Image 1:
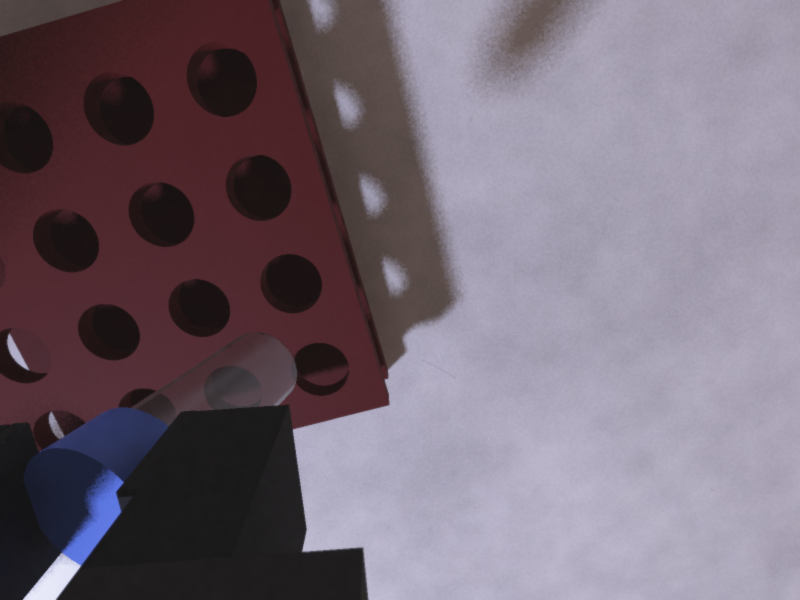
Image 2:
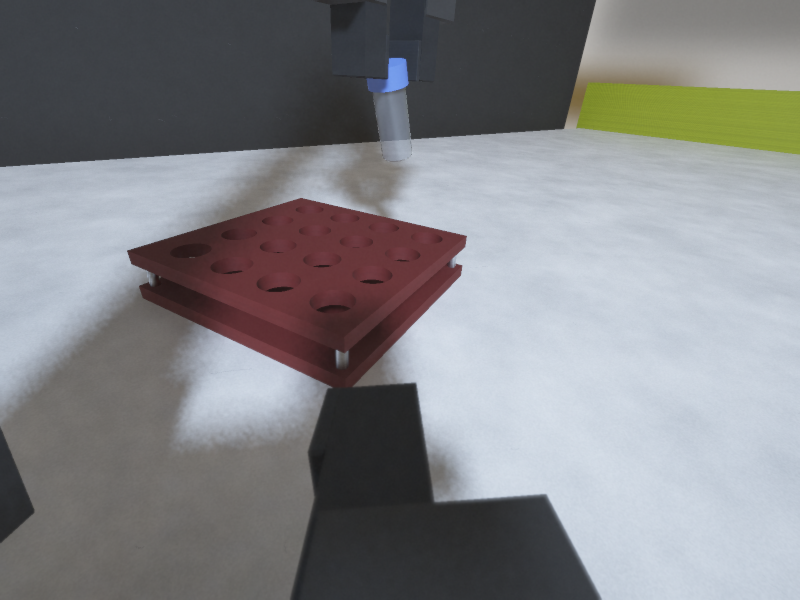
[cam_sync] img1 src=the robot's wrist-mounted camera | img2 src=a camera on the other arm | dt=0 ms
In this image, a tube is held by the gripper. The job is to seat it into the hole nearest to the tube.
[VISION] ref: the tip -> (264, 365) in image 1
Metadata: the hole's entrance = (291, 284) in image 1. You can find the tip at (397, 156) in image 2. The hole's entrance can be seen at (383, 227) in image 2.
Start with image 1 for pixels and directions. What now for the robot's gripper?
Tilt the tube's tail end 17° to the right, pivoting on its tip. Move the tube 1.7 mm to the left and 7.3 mm toward the top of the picture. Then guide it straight in.
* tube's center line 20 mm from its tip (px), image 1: (205, 414)
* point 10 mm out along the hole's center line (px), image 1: (284, 293)
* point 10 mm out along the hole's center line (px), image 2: (384, 211)
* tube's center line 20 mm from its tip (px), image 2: (392, 117)
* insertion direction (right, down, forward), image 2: [-0.05, 0.86, 0.50]
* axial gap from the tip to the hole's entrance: 42.4 mm
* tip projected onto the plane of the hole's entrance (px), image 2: (394, 230)
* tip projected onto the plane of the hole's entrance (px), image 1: (298, 307)
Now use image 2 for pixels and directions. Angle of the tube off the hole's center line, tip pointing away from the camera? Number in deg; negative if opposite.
13
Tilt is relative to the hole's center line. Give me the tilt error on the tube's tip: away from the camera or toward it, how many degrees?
Away from the camera, 13°
